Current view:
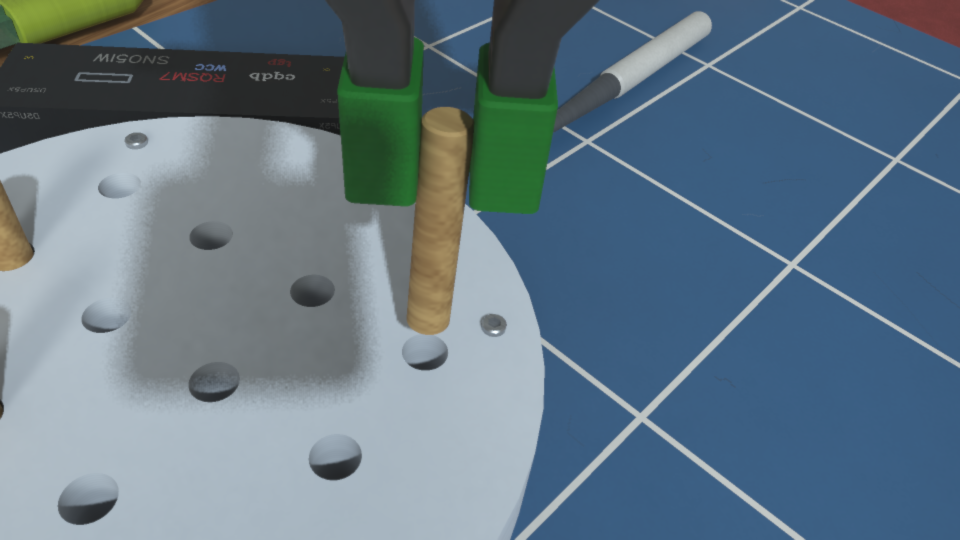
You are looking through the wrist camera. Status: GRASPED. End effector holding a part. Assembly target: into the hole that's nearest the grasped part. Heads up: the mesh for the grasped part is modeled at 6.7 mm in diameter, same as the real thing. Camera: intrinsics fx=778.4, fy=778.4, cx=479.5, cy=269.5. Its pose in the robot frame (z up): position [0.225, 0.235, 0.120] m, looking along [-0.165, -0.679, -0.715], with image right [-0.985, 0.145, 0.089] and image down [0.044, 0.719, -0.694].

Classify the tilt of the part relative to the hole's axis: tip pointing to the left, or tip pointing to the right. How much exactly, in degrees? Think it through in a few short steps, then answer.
Tip at [428, 320]
30 mm back along its center line: [444, 159]
If it were straight, that would be at [437, 167]
The difference has a component of 6.6 px to the right
At about 7.84 px/mm, that's 6.6 / 7.84 = 0.8 mm
Its back end leans asin(0.8 / 30) = 2° that way, so its tip points to the left
So: Left, 2°

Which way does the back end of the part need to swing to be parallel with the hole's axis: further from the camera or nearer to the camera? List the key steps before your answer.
Tip at [428, 320]
30 mm back along its center line: [444, 159]
If it were straight, that would be at [437, 167]
The difference has a component of 9.5 px further from the camera
At about 4.88 px/mm, that's 9.5 / 4.88 = 1.9 mm
Its back end leans asin(1.9 / 30) = 4° that way, so its tip points nearer to the camera
So: Nearer

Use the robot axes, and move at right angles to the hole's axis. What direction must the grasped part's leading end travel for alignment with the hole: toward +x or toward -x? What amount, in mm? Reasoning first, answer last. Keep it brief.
Move to the right ≈ -0.1 mm, along [-0.99, 0.15, 0.00]
Move further from the camera ≈ 0.1 mm, along [-0.15, -0.99, 0.00]
x: -0.1 × -0.99 + 0.1 × -0.15 = 0.1 mm
So: +x, 0.1 mm

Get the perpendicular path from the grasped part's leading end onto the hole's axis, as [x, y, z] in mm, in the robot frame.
[0.1, -0.1, 0.0]

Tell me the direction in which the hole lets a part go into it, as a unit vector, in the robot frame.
[0.00, 0.00, -1.00]

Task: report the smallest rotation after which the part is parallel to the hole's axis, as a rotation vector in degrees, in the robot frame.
[-3, 2, 0]
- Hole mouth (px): [425, 351]
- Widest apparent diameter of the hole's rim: 46 px
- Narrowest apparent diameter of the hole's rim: 36 px
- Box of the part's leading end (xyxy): [406, 305, 449, 336]
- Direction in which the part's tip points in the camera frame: [-0.12, 0.74, 0.67]
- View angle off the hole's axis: 38°
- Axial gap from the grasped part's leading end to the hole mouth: 7.9 mm
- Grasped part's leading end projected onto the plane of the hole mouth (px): [426, 352]
